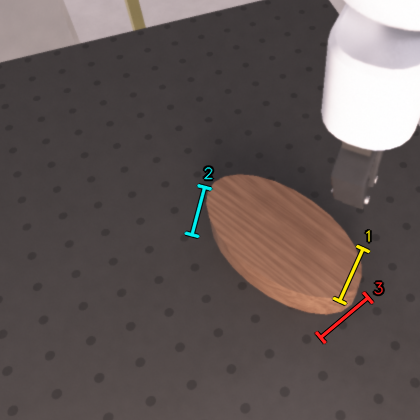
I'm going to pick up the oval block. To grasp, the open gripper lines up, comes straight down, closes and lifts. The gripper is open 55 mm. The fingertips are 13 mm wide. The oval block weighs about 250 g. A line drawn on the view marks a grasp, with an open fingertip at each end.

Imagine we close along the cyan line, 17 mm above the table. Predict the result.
The fingers miss it, and close on air.
